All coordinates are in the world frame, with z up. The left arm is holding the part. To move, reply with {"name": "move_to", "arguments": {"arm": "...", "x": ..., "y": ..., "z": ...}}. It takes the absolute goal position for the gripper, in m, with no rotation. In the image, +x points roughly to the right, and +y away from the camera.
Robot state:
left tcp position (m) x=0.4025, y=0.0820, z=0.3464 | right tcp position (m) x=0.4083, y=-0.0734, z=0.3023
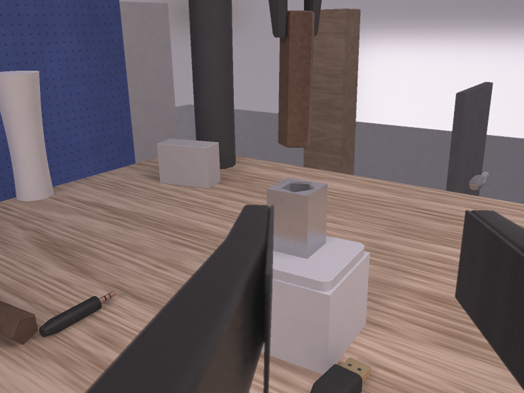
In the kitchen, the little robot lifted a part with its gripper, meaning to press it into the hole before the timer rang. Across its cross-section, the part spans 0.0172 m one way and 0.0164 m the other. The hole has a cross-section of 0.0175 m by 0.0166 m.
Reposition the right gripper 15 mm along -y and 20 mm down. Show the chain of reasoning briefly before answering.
Now at x=0.4083, y=-0.0734, z=0.3023
Move by x=0.0000, y=-0.0150, z=-0.0200
x: 0.4083 + 0.0000 = 0.4083
y: -0.0734 - 0.0150 = -0.0884
z: 0.3023 - 0.0200 = 0.2823
Answer: {"name": "move_to", "arguments": {"arm": "right", "x": 0.4083, "y": -0.0884, "z": 0.2823}}
